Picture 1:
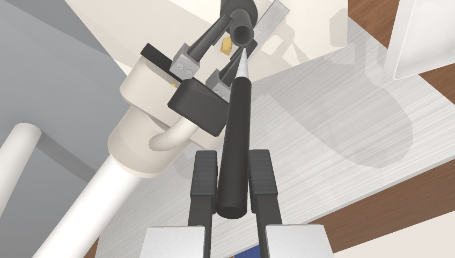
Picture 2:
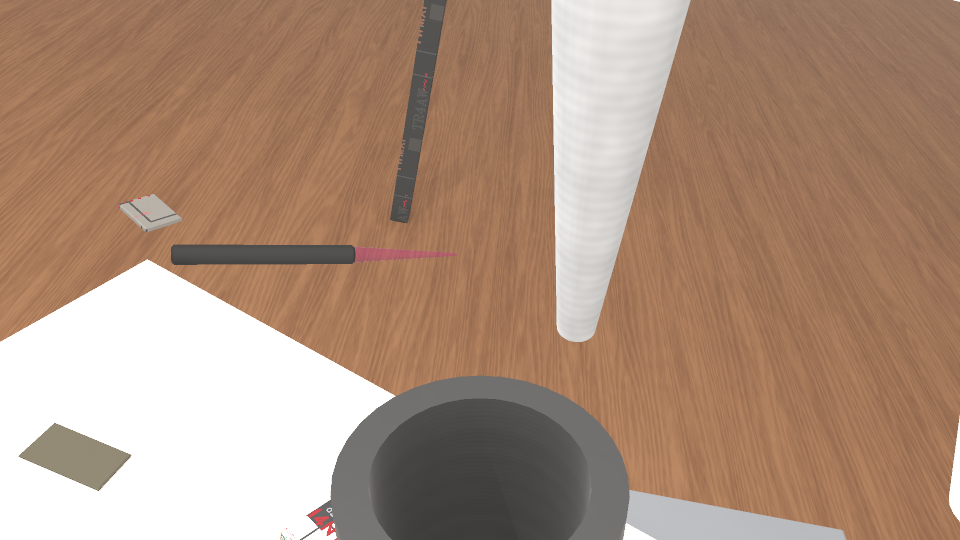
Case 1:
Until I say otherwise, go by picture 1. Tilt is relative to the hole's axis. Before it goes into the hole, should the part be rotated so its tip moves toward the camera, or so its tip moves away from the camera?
It should be rotated so its tip moves away from the camera.
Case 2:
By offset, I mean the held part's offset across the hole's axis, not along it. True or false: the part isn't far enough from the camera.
False
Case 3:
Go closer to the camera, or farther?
Closer.
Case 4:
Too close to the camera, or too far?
Too far.
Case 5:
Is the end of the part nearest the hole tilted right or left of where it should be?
right
